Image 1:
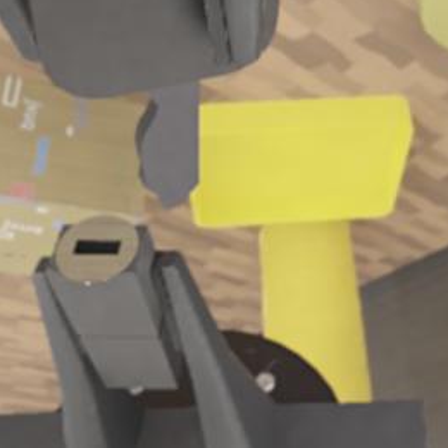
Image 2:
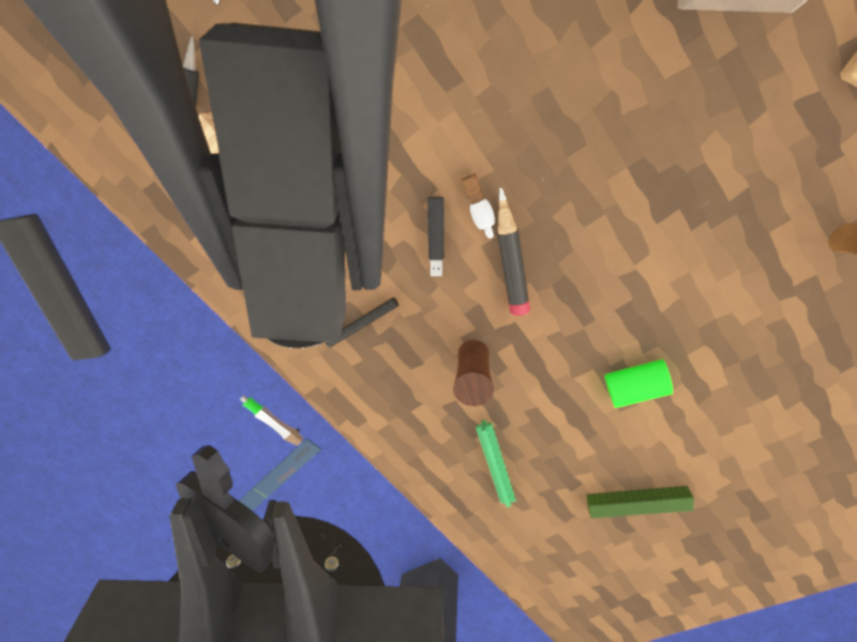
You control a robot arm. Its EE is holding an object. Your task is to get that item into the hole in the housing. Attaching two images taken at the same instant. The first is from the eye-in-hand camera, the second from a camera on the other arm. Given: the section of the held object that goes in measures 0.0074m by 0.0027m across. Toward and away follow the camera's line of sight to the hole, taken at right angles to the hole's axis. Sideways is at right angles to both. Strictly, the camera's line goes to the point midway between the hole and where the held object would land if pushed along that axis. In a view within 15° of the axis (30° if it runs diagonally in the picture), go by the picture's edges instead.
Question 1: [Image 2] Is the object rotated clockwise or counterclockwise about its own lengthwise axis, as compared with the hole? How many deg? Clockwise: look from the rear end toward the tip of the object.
28 deg counterclockwise

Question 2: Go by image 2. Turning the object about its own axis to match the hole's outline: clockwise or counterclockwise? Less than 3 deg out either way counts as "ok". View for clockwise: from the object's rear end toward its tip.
clockwise

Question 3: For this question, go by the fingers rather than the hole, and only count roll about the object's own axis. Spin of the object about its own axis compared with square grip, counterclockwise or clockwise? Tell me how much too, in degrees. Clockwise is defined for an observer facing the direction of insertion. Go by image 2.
29 deg counterclockwise

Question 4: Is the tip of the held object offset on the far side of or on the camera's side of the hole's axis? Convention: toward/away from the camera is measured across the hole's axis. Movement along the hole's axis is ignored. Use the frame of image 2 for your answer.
camera's side

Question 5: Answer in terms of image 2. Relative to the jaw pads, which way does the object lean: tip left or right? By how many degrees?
6 deg right

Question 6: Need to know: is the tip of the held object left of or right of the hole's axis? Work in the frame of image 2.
left

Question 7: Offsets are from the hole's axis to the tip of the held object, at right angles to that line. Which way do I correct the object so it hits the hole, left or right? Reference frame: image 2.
right

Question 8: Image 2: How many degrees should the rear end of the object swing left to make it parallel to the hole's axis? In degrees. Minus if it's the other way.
-3

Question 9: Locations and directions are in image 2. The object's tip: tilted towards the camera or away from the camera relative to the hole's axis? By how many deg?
10 deg towards

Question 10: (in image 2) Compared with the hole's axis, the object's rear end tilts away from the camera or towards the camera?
away
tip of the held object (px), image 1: [169, 200]
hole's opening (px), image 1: [97, 247]
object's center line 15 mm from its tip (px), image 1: [165, 110]
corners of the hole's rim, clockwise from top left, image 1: [76, 239], [122, 240], [118, 255], [71, 254]
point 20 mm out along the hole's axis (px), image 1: [64, 169]
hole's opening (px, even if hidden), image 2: [301, 325]
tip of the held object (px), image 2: [208, 452]
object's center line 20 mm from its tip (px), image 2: [220, 499]
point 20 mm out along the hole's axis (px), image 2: [309, 403]
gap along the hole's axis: 25.2 mm
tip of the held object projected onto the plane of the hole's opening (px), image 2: [177, 351]
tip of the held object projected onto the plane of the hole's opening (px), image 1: [196, 299]
